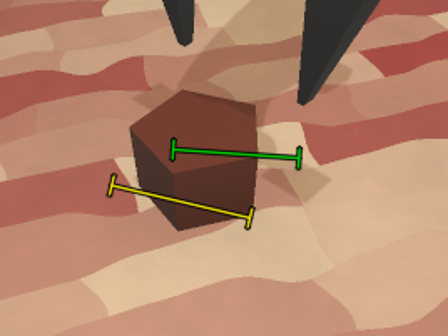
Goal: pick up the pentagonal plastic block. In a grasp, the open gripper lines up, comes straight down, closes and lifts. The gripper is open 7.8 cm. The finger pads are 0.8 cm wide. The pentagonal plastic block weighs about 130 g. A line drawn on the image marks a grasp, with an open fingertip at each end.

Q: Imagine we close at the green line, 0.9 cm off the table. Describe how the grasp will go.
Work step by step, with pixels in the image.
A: Open fingertips: [173, 149] and [298, 158]
Way in: a finger hits the pentagonal plastic block at [169, 98].
Answer: A finger hits the pentagonal plastic block on the way in.
